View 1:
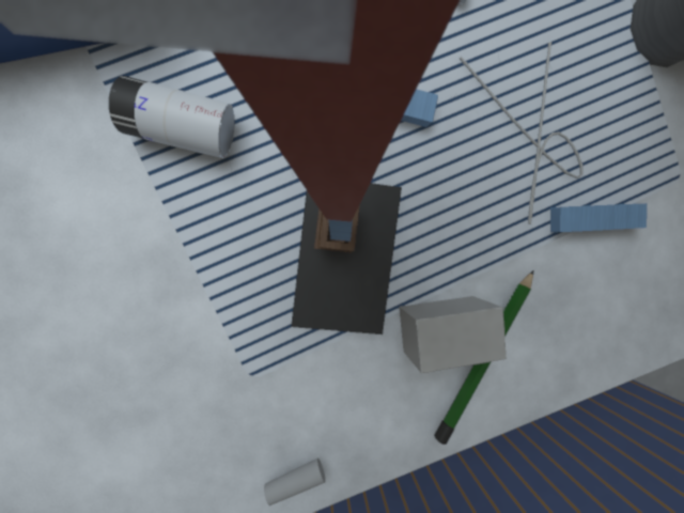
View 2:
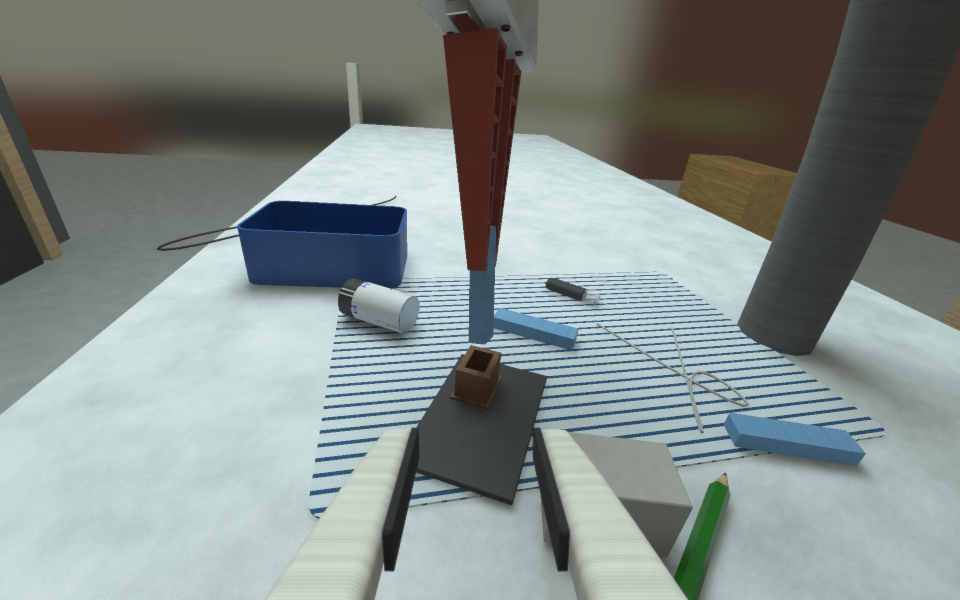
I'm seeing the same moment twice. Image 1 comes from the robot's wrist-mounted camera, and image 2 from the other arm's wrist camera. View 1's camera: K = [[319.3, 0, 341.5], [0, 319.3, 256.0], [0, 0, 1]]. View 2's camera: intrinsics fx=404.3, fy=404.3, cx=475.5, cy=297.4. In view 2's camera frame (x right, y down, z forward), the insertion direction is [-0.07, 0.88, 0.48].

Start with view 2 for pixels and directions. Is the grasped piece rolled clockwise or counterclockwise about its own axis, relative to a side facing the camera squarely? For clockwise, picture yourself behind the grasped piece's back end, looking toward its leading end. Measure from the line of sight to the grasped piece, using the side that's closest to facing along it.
Clockwise

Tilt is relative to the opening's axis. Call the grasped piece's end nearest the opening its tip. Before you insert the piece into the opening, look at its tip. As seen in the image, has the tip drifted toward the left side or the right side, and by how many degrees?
The right side, 4 degrees

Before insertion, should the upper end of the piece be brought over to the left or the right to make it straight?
right

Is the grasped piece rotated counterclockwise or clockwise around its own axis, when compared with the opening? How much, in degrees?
0°

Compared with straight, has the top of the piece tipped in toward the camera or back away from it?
It has tipped 17 degrees back away from the camera.

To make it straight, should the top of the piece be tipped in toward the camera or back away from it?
It should be tipped 17 degrees in toward the camera.

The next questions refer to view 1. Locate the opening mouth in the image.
[339, 225]

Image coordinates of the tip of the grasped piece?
[342, 225]

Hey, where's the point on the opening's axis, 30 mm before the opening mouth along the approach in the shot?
[345, 224]

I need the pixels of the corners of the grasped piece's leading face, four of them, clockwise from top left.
[335, 210], [352, 211], [349, 240], [332, 238]

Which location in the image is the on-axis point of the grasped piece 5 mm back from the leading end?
[342, 222]

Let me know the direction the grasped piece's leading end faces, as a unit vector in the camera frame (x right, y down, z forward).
[0.00, 0.21, 0.98]

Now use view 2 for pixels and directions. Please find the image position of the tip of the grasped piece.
[481, 340]

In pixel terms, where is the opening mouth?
[479, 360]

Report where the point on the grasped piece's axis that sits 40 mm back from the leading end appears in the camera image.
[482, 279]

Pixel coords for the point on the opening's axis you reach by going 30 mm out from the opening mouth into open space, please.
[483, 322]

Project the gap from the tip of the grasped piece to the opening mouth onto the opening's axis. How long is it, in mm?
16.6 mm

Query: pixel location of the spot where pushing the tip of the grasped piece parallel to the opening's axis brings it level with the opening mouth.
[479, 360]

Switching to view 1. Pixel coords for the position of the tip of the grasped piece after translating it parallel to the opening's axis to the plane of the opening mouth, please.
[339, 225]
